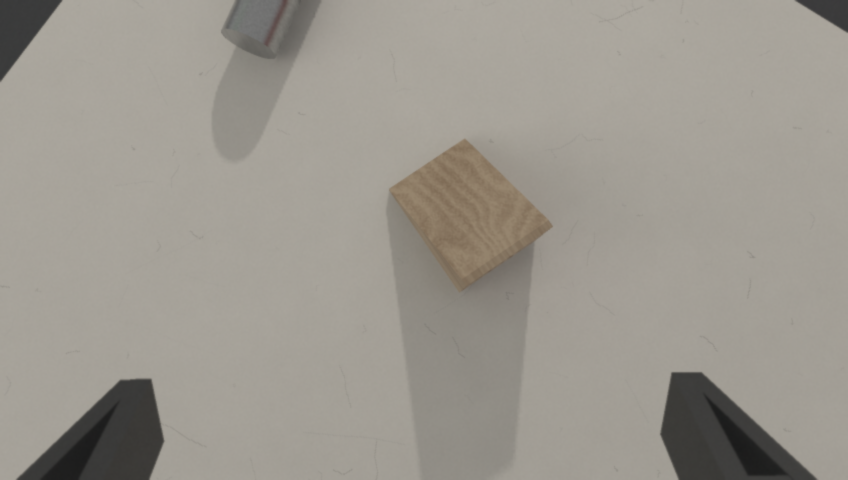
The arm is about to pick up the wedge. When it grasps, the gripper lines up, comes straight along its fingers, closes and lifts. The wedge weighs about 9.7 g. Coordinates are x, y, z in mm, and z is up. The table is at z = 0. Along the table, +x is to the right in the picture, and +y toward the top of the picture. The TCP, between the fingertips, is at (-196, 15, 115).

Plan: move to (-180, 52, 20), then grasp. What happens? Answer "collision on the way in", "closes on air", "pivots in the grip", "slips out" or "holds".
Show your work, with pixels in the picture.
Open fingertips: (341, 231) and (600, 228)
Their height above the table: 20 mm
Way in: clear.
The fingers overlap it by 16 mm from their tips.
Width at the pads: 30 mm
Once gripped, the pads press on it about 15° from head-on.
Weight: about 9.7 g
Center of mass: (474, 224)
The pads can hold that.
Answer: holds

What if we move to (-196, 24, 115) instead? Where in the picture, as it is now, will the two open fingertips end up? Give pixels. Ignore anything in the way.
(156, 337) and (655, 331)

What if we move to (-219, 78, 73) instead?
(121, 62) and (465, 60)
